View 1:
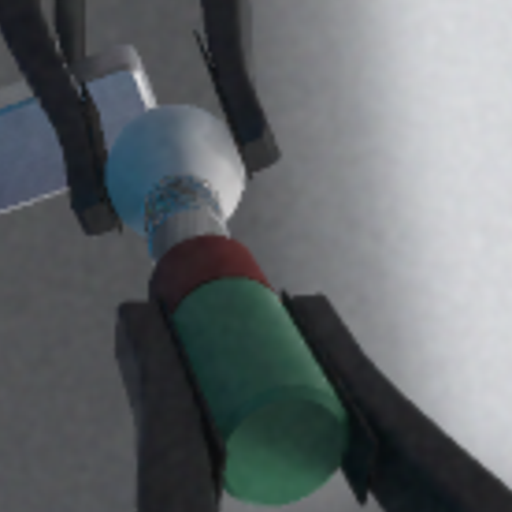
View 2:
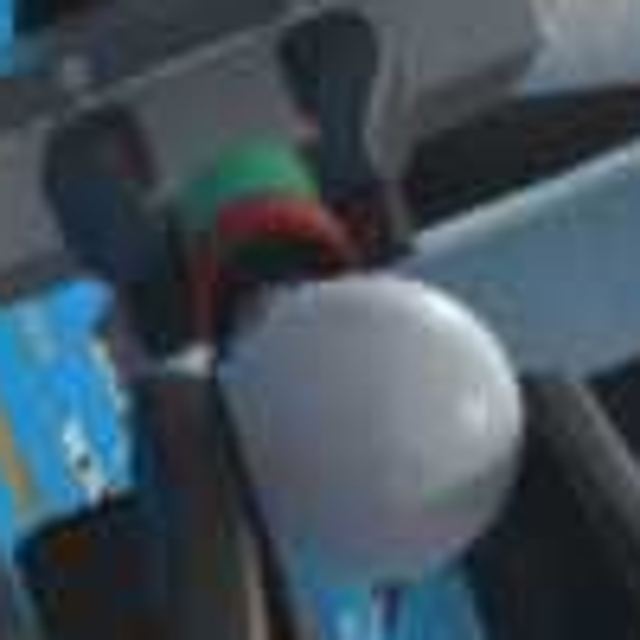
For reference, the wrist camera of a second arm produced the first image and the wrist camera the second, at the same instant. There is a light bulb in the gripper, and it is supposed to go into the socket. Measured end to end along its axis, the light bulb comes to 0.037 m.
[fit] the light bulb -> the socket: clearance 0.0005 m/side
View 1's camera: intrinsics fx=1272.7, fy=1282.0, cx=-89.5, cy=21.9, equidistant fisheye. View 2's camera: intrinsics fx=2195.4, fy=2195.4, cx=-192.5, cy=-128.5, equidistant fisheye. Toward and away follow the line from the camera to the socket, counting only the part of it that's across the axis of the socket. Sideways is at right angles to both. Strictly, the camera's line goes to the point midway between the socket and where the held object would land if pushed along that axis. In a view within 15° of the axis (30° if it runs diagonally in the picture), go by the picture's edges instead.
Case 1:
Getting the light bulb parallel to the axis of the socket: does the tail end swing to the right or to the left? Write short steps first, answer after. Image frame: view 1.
Leading end at (189, 245)
30 mm back along its center line: (172, 163)
If it were straight, that would be at (151, 171)
The difference has a component of 22.1 px to the right
At about 6.11 px/mm, that's 22.1 / 6.11 = 3.6 mm
Its tail end leans asin(3.6 / 30) = 7° that way, so its leading end points to the left
Answer: left
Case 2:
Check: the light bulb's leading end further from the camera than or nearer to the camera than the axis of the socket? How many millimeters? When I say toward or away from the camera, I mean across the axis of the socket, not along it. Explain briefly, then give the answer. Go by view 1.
Leading end at (189, 245), socket at (203, 285)
Gap along the axis ≈ 10.3 mm
Pushed straight in, it lands at (204, 276)
Its miss has a component of 8.4 px nearer to the camera
Scale that way ≈ 6.49 px/mm
Offset = 8.4 / 6.49 = 1.3 mm
Answer: nearer, 1.3 mm
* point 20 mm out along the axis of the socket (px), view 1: (175, 228)
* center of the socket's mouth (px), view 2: (280, 302)
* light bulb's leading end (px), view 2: (296, 346)
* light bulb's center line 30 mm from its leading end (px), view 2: (380, 447)
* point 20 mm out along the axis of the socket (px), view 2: (299, 359)
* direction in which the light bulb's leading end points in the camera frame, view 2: [0.02, -0.03, 1.00]
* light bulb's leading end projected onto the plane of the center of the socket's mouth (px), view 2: (286, 317)
